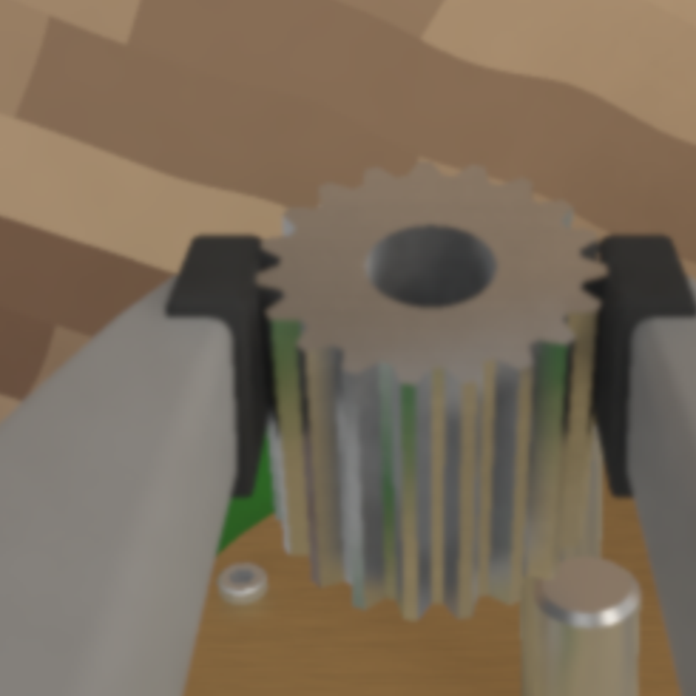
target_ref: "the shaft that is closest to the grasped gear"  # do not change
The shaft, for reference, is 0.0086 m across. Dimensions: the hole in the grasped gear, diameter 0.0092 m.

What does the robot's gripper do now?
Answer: Tilt the grasped gear's rear end 2 degrees to the left and 10 degrees further from the camera, pivoting on its leading end. Move the grasped gear 12 mm to the right and 1 mm nearer to the camera. Then push it straight on.
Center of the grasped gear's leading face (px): (431, 500)
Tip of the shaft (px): (586, 584)
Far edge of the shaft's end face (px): (584, 556)
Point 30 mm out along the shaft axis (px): (590, 258)
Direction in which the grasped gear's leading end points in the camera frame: [0.00, 0.73, 0.68]
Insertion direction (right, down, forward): [0.04, 0.84, 0.55]
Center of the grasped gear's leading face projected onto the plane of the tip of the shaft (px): (434, 577)
